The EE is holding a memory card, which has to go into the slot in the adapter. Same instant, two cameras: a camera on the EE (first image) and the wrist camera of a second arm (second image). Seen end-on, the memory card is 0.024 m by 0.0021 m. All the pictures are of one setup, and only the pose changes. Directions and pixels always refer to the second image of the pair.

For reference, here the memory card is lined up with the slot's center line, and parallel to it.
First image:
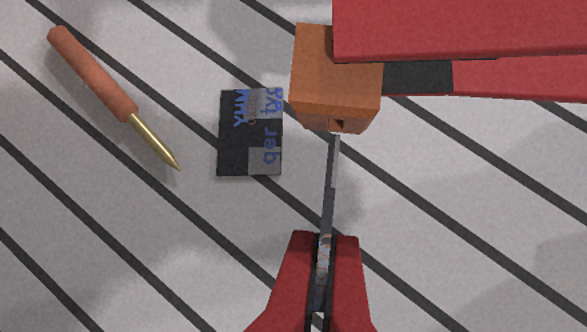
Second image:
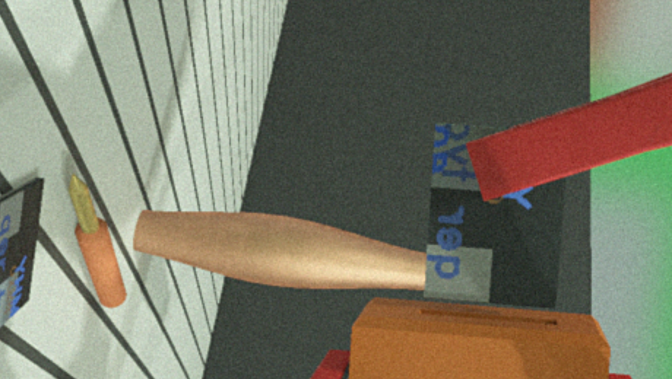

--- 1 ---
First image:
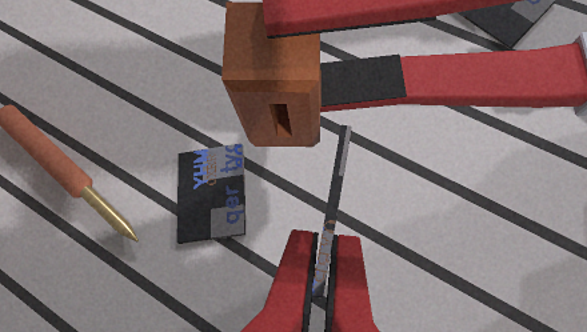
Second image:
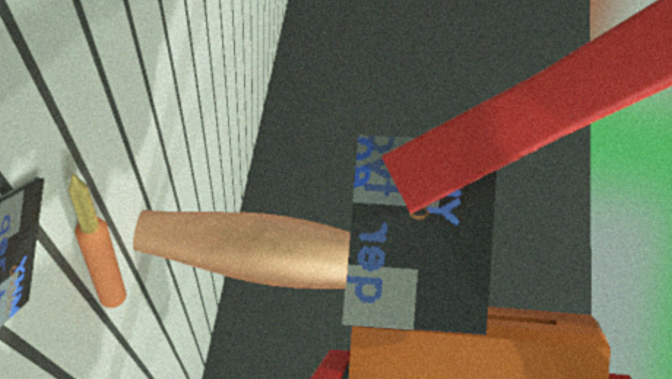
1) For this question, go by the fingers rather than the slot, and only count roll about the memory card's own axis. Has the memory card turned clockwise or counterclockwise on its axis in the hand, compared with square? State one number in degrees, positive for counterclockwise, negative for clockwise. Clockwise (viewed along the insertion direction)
0
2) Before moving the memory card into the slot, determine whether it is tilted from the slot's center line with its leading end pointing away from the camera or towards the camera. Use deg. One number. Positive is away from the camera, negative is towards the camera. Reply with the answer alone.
-10
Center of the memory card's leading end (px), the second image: [414, 329]
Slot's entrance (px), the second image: [488, 316]
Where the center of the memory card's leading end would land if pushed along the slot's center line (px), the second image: [414, 331]
